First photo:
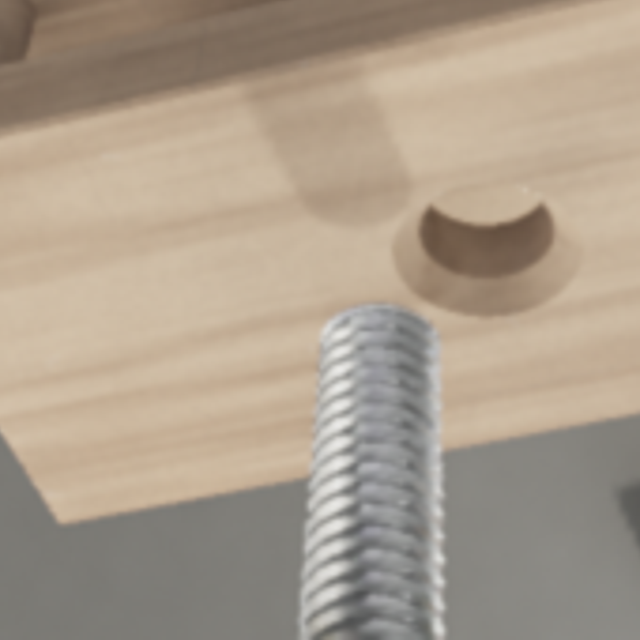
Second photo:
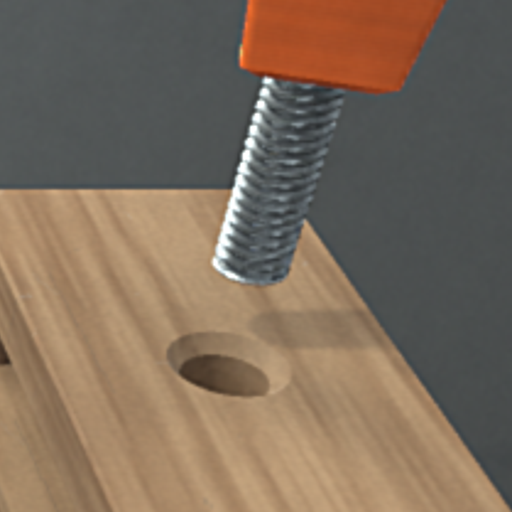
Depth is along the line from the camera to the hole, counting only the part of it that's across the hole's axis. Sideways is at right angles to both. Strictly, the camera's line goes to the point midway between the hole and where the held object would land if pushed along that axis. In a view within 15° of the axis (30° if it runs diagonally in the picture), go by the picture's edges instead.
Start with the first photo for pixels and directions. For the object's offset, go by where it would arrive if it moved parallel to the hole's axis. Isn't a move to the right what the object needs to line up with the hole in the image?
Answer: Yes

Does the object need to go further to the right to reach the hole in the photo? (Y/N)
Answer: Y

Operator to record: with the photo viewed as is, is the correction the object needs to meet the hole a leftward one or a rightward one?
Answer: Rightward
